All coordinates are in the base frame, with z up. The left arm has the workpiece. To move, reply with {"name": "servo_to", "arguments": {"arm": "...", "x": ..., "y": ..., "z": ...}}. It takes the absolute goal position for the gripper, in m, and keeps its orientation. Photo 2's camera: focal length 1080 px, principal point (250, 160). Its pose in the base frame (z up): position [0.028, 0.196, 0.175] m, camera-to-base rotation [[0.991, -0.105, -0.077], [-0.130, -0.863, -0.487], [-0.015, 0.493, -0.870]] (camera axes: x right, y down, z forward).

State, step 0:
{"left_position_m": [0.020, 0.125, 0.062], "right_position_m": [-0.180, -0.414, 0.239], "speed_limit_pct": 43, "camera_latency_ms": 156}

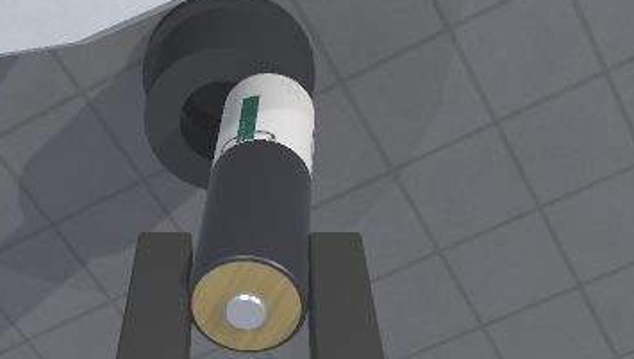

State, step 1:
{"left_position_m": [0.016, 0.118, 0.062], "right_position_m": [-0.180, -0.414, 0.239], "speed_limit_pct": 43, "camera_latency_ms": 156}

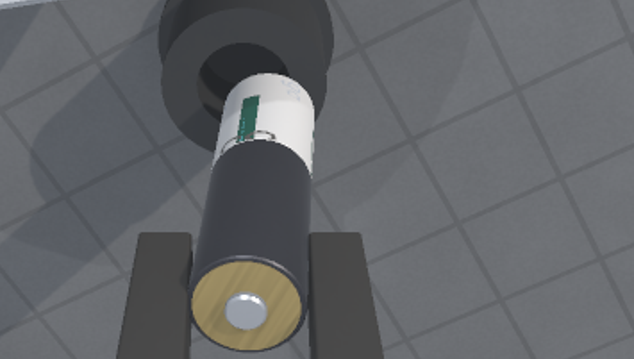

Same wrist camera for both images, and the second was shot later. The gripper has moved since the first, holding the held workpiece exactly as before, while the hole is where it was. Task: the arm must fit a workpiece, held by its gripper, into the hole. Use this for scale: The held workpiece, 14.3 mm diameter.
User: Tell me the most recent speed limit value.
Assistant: 43%
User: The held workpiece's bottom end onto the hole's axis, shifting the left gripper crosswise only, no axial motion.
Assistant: {"name": "servo_to", "arguments": {"arm": "left", "x": 0.012, "y": 0.122, "z": 0.062}}
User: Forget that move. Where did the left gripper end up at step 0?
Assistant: [0.020, 0.125, 0.062]
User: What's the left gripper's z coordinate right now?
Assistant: 0.062 m
